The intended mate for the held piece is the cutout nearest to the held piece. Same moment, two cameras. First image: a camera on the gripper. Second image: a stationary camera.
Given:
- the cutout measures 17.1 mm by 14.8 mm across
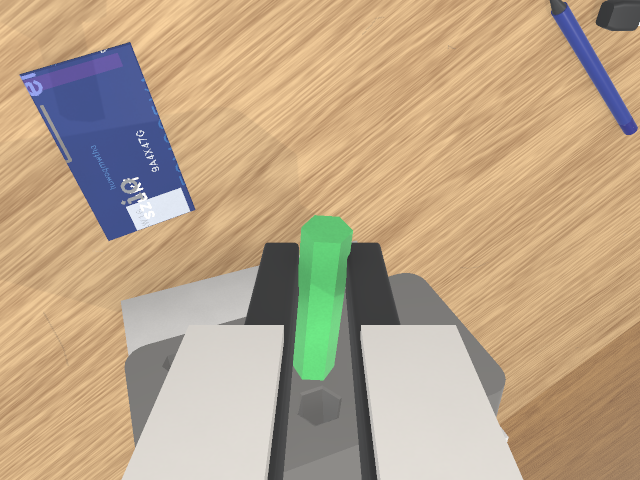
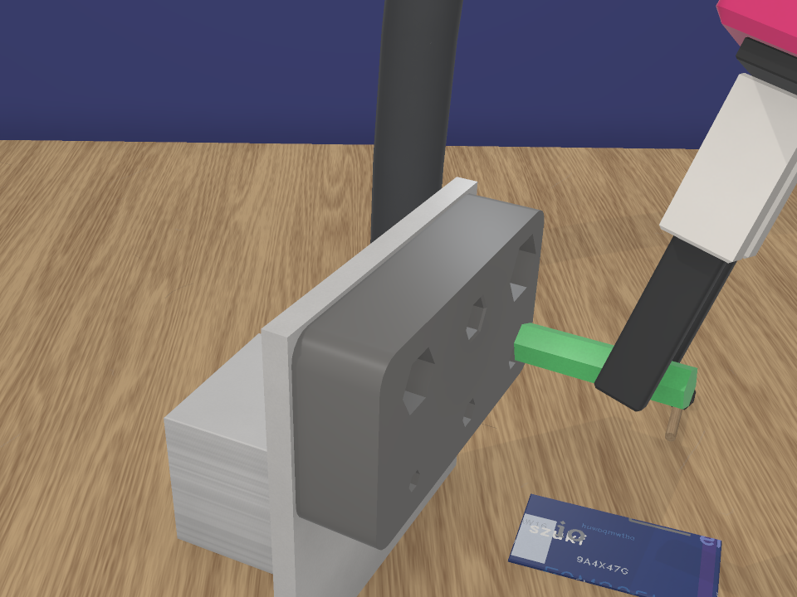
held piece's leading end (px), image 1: [313, 365]
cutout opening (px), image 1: [318, 405]
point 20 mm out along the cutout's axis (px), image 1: [317, 370]
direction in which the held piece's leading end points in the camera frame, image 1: [-0.08, 0.79, 0.61]
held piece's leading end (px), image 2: [522, 341]
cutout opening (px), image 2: [476, 318]
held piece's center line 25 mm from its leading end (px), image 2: [586, 359]
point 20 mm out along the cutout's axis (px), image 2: [526, 333]
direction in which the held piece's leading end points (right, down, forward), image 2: [-0.84, -0.23, 0.49]
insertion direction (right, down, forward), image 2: [-0.88, -0.26, 0.39]
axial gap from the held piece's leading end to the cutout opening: 18.7 mm
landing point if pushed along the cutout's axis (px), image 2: [476, 327]
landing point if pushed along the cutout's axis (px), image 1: [314, 397]
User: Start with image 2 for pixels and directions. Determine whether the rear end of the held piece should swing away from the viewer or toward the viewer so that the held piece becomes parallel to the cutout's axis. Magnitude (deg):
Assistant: 6° away
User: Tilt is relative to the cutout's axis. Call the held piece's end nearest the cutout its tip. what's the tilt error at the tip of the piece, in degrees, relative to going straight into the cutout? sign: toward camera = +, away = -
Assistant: -6°
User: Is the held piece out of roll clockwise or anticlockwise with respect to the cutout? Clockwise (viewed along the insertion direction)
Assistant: clockwise
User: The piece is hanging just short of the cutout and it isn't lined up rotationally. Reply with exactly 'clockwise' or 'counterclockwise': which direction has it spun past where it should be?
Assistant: clockwise
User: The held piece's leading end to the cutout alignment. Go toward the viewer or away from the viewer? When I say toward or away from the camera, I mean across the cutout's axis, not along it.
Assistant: toward
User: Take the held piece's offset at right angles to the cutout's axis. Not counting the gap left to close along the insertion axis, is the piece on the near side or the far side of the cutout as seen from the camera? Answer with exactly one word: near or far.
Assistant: far
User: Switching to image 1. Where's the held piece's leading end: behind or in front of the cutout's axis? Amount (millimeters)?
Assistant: 3.6 mm behind
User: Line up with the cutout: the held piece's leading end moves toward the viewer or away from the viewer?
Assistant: toward
